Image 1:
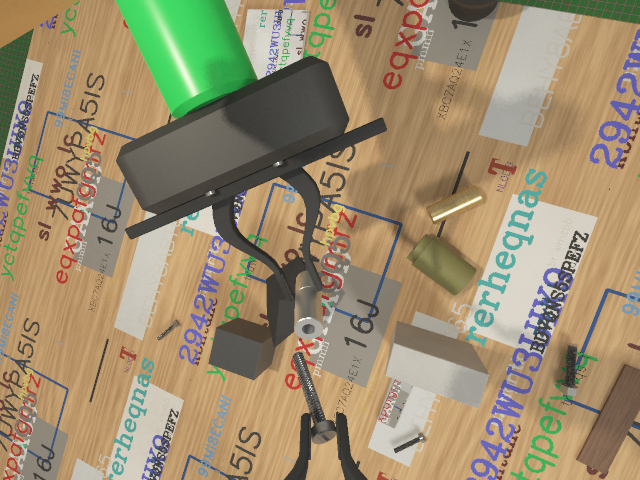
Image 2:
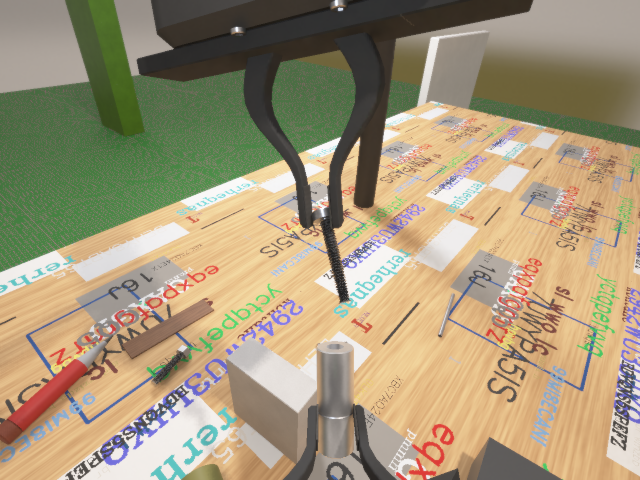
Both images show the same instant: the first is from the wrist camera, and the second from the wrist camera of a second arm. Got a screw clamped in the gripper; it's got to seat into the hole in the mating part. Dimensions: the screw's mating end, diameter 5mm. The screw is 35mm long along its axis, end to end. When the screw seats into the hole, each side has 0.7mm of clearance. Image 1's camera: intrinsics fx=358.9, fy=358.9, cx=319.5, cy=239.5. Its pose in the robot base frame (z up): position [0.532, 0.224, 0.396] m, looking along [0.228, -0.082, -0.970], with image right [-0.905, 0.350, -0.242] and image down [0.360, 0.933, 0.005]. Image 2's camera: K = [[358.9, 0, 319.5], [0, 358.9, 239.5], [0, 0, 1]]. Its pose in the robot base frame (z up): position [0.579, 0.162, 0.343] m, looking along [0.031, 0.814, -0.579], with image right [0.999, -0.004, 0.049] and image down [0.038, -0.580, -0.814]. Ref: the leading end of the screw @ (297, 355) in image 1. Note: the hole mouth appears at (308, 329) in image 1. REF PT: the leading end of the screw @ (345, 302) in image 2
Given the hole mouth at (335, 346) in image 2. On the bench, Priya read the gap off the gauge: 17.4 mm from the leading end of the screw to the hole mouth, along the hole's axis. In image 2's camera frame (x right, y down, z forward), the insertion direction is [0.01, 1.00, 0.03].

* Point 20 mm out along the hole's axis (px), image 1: (309, 363)
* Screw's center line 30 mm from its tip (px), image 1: (320, 422)
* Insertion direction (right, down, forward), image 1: [-0.03, -0.51, 0.86]
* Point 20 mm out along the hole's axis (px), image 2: (334, 293)
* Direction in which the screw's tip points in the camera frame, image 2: [0.22, 0.95, -0.20]
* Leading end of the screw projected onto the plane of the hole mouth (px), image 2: (345, 350)
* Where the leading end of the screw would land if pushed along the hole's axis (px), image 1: (298, 326)
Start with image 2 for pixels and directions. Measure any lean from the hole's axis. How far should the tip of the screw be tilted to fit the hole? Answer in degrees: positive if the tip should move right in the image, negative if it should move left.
-13°
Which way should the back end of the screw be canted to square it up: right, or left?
It should be canted right.
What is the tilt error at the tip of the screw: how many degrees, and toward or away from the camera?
13° toward the camera
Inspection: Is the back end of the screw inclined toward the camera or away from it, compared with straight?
The back end is inclined 13° away from the camera.
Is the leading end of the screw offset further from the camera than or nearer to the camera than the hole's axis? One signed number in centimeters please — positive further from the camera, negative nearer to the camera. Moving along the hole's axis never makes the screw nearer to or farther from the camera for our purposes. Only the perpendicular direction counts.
-0.37
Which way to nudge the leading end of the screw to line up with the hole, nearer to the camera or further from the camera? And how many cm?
Further, 0.37 cm
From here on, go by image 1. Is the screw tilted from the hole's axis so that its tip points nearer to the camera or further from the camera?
Nearer
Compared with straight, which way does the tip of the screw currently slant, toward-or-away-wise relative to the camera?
Toward the camera
